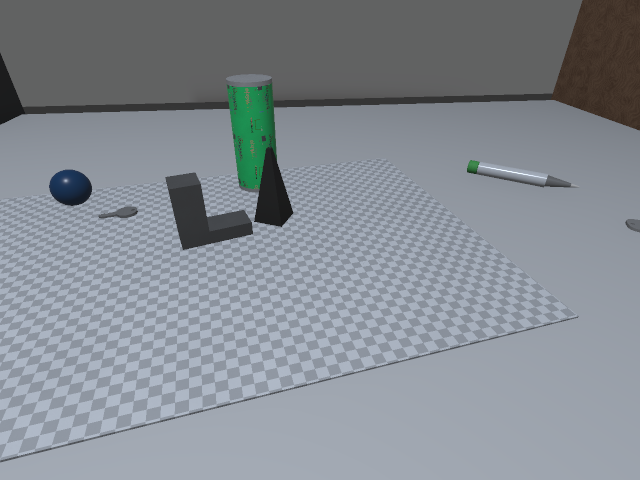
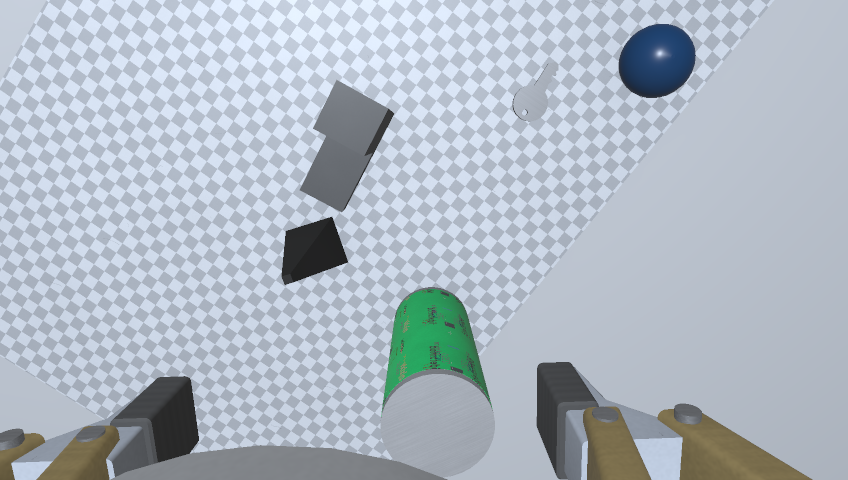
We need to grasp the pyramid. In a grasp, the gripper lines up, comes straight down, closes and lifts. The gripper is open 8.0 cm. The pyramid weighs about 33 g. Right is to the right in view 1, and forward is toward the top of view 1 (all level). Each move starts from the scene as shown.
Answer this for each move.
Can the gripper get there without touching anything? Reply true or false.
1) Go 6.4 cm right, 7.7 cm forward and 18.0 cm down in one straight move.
false
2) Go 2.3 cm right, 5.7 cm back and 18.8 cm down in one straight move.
true
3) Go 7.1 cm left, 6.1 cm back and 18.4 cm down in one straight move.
false
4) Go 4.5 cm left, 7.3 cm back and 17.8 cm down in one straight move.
true
